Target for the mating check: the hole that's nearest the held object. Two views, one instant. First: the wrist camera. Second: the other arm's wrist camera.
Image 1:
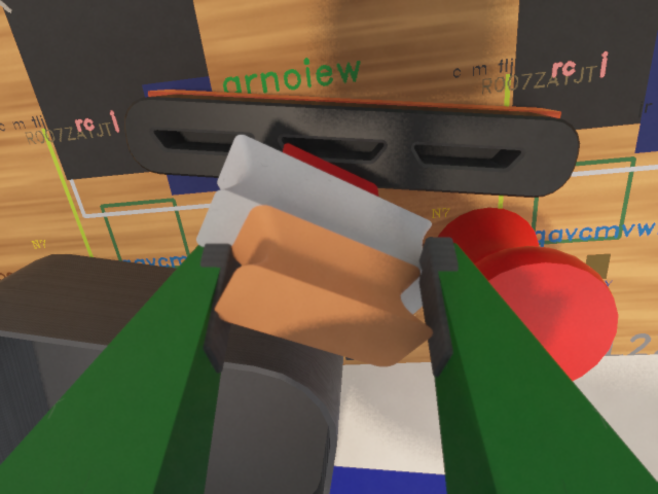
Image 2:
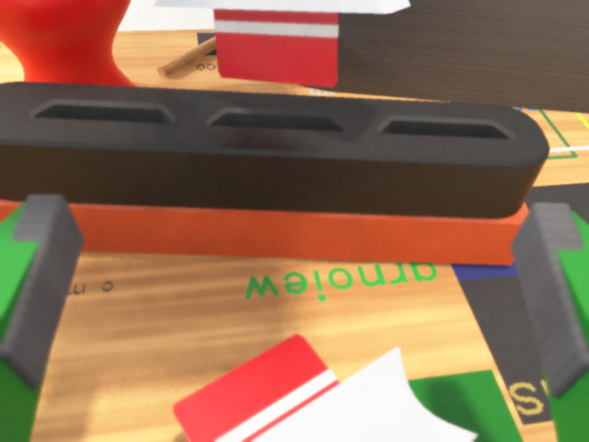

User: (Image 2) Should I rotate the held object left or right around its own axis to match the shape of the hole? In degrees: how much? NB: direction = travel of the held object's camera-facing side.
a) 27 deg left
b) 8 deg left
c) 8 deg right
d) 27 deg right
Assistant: d

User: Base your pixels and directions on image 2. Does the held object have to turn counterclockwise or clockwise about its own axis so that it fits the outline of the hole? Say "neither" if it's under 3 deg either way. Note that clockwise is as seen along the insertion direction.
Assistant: Counterclockwise

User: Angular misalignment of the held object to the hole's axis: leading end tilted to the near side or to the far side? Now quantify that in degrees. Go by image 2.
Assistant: Near side, 21 deg

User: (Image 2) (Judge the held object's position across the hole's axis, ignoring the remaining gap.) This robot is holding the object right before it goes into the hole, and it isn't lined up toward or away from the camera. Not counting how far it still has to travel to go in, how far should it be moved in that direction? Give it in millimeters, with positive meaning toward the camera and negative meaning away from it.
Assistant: +4.9 mm

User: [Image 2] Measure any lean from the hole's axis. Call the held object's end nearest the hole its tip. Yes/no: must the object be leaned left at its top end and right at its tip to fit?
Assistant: no
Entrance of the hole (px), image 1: x=331, y=149
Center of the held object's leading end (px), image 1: x=329, y=170
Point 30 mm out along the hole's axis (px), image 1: x=322, y=170
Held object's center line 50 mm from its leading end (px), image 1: x=326, y=302
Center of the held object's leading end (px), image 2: x=279, y=80
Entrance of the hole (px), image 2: x=278, y=118
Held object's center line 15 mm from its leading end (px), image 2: x=276, y=14
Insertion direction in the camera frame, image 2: [-0.07, 0.68, 0.73]
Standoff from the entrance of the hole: 7.6 mm
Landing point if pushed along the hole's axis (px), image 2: x=277, y=106
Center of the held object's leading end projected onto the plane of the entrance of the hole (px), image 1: x=331, y=165
